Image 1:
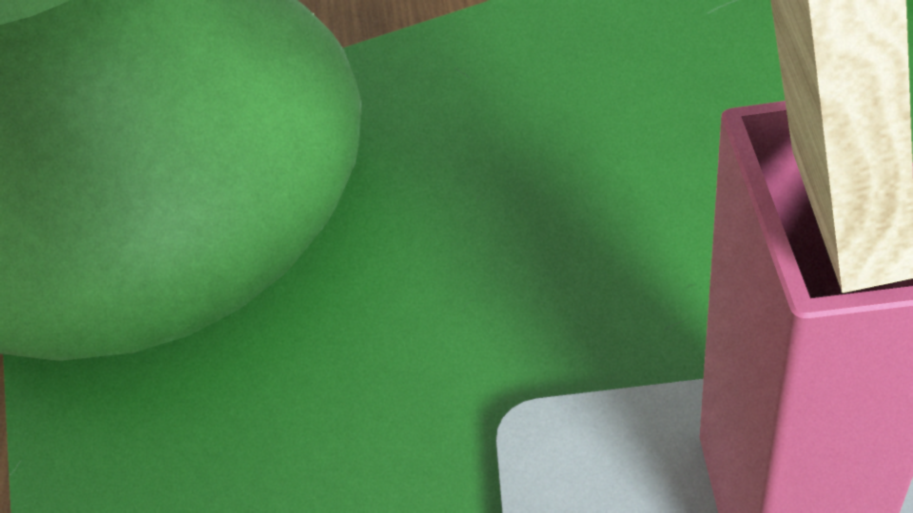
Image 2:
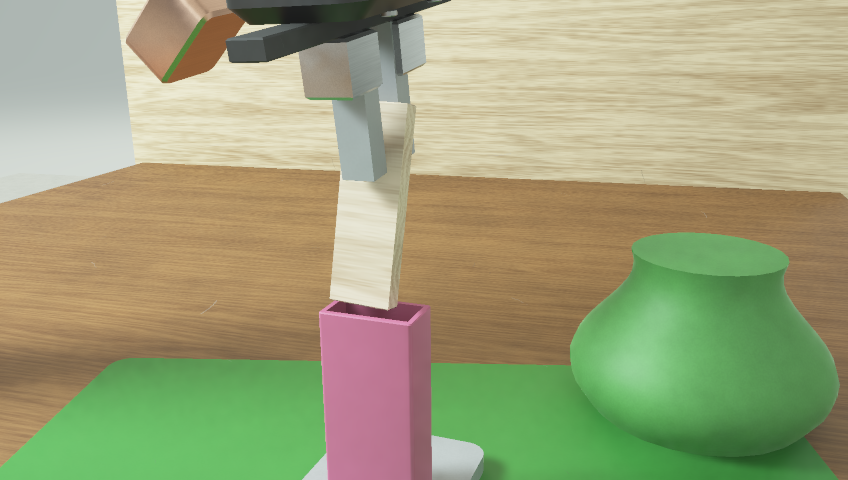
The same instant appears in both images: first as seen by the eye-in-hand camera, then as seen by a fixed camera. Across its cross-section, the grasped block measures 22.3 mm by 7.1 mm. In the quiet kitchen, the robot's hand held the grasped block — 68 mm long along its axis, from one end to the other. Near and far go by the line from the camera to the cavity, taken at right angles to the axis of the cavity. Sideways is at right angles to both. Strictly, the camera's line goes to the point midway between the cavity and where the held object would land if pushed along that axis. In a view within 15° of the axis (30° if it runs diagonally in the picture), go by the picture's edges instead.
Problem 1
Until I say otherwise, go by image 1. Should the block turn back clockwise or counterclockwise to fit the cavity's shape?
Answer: counterclockwise
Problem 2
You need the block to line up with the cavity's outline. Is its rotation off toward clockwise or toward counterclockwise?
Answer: It's off toward clockwise.
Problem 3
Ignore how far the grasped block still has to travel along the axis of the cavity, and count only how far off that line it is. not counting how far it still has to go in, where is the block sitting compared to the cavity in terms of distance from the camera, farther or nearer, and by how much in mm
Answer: nearer, 4.3 mm
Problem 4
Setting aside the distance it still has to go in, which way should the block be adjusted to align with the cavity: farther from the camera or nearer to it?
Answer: Farther
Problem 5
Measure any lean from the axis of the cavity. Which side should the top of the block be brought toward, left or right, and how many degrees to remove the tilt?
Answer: Right, 11°
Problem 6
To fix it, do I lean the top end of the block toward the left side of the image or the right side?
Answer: Right side
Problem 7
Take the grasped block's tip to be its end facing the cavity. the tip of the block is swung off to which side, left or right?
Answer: right
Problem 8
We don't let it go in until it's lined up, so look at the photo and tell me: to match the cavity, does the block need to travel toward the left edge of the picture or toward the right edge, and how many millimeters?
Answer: Toward the left edge, 1.6 mm
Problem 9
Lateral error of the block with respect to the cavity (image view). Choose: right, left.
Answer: Right
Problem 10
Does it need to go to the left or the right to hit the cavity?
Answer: left
